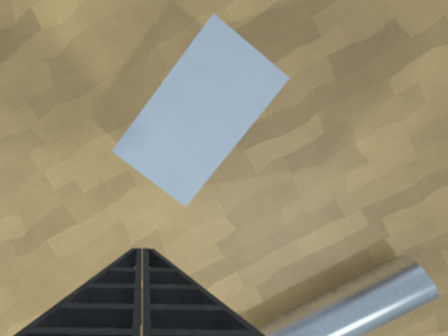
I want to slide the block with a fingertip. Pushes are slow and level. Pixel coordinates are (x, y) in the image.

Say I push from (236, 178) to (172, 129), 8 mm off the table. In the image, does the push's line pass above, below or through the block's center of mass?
Below it

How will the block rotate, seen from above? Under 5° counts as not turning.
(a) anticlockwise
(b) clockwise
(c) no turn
b
